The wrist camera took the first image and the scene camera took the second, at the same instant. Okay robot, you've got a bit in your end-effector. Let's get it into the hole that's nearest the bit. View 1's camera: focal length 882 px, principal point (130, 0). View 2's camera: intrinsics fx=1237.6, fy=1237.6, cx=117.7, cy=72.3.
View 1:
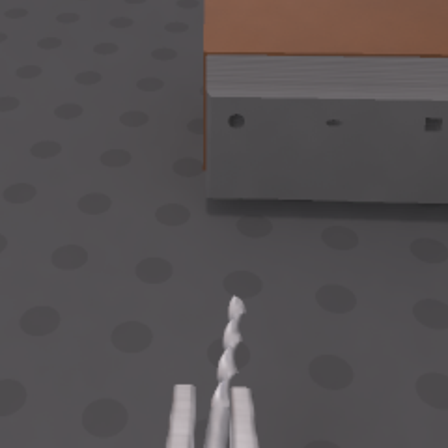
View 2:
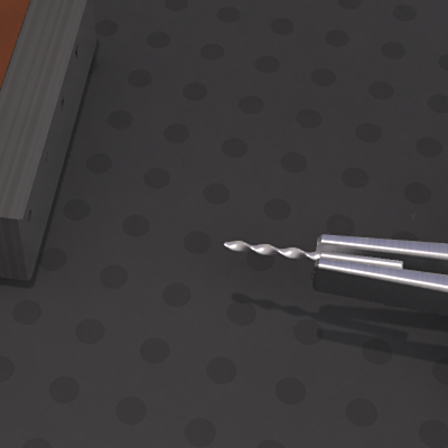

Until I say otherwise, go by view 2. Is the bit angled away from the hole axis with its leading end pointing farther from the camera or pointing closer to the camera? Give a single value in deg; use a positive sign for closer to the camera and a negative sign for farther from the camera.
-12
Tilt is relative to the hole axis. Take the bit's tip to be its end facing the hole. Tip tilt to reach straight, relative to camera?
12° toward the camera.
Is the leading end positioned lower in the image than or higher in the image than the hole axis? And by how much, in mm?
1.2 mm lower
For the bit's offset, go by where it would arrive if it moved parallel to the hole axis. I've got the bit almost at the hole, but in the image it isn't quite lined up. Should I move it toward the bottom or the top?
top
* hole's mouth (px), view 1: (236, 121)
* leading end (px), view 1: (238, 303)
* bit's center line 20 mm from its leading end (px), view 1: (227, 371)
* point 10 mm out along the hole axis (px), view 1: (237, 143)
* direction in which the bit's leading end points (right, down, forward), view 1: [0.21, -0.26, 0.94]
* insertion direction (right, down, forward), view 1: [0.08, -0.42, 0.90]
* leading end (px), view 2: (225, 244)
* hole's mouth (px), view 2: (29, 216)
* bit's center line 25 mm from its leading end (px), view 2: (304, 254)
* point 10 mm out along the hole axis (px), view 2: (59, 220)
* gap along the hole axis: 63.6 mm
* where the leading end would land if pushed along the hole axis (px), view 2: (29, 219)
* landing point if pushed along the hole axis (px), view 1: (232, 122)
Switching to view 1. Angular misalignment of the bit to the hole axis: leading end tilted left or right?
right
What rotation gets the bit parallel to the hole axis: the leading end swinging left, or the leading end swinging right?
left
